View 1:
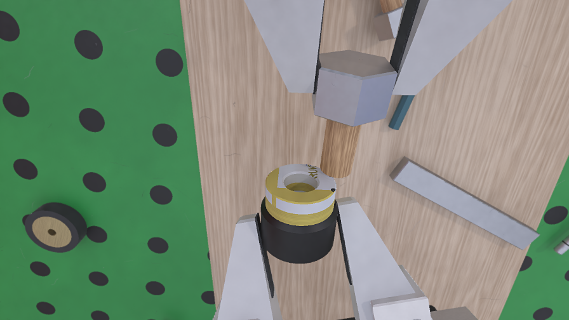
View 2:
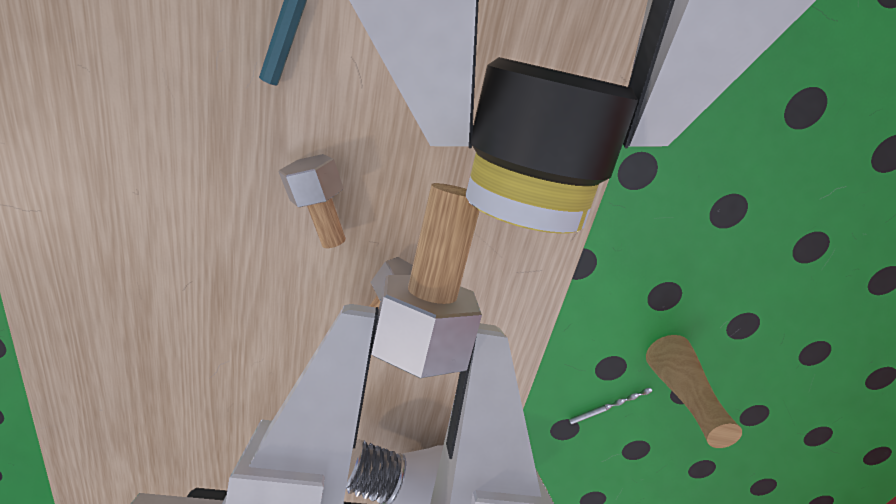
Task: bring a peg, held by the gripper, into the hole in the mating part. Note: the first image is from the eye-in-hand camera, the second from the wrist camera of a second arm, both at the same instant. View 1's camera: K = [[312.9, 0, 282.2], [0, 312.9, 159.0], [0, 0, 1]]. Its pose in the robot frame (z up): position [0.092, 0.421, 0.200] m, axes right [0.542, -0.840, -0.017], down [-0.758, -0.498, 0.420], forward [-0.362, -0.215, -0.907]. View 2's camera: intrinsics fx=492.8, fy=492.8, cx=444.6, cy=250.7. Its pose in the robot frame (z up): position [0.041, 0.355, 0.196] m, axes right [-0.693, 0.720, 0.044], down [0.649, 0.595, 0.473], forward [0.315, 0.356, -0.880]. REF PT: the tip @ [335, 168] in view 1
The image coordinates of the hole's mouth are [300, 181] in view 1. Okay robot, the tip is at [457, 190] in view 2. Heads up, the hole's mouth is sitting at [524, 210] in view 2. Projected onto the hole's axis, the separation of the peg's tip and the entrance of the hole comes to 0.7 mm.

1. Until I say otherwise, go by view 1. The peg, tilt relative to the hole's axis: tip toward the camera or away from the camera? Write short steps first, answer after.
If it were straight, the peg would be seen about 59° from end-on
It's seen about 54° from end-on
Its tail end leans 59 - 54 = 5° toward the camera, so its tip points away from the camera
Answer: Away
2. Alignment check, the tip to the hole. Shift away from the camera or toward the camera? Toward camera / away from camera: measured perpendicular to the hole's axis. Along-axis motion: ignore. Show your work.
View 1: tip at [335, 168], hole at [300, 181]
View 2: tip at [457, 190], hole at [524, 210]
Let g be the gap along the axis, d the offset away from view 1's camera, and s the offset to the right in view 1
s ≈ 10.6 mm
In view 1 it looks 5.0 mm out along the axis: 0.83 g + 0.56 d - 0.04 s = 5.0
In view 2 it looks -0.3 mm out along the axis: 0.97 g - 0.24 d + 0.11 s = -0.3
Solving: g = 0.6 mm, d = 8.7 mm
Answer: Toward
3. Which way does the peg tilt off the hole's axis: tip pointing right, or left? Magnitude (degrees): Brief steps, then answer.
Tip at [335, 168]
30 mm back along its center line: [351, 80]
If it were straight, that would be at [347, 76]
The difference has a component of 4.4 px right
At about 3.69 px/mm, that's 4.4 / 3.69 = 1.2 mm
Its tail end leans asin(1.2 / 30) = 2° that way, so its tip points left
Answer: Left, 2°
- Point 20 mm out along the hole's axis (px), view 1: [304, 121]
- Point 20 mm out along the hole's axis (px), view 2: [496, 305]
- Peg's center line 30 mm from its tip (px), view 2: [423, 329]
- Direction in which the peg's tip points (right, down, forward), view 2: [0.23, -0.93, -0.28]
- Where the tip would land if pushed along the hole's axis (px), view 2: [458, 187]
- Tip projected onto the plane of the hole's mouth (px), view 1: [335, 169]
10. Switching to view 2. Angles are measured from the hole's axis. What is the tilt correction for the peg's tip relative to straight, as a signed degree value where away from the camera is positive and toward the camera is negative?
-6°
